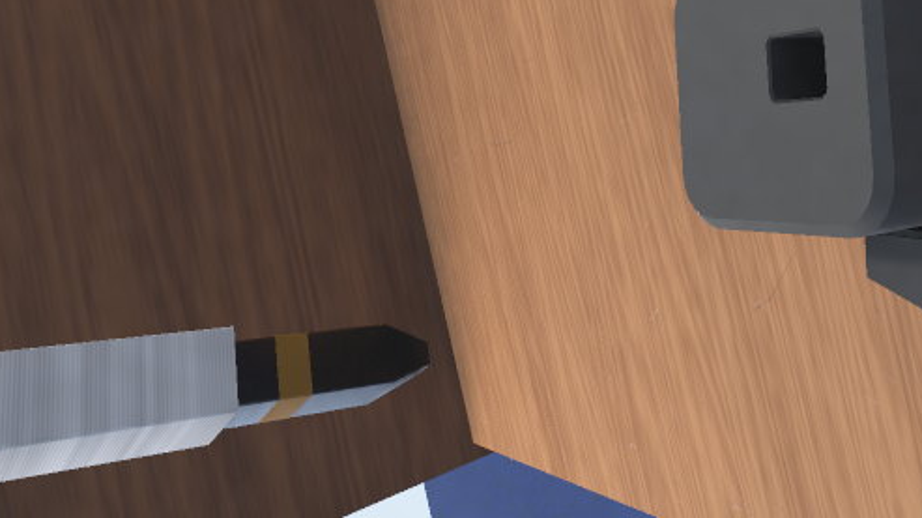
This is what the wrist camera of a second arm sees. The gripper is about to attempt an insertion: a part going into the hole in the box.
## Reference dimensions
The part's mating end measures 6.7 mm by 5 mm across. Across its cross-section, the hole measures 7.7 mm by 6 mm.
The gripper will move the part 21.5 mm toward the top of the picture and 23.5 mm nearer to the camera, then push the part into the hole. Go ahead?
No. Swing the part's tail end 4° toward the bottom of the picture and 2° further from the camera, pivoting on its tip. Turn it 26° clockwise, as seen from its tail end. Then make that move, and slide it straight in.

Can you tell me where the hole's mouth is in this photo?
(795, 66)

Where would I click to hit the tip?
(422, 357)

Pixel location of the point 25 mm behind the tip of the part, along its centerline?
(67, 408)

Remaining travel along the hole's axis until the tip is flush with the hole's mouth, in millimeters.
27.0 mm

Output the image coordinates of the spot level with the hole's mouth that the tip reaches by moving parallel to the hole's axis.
(679, 302)
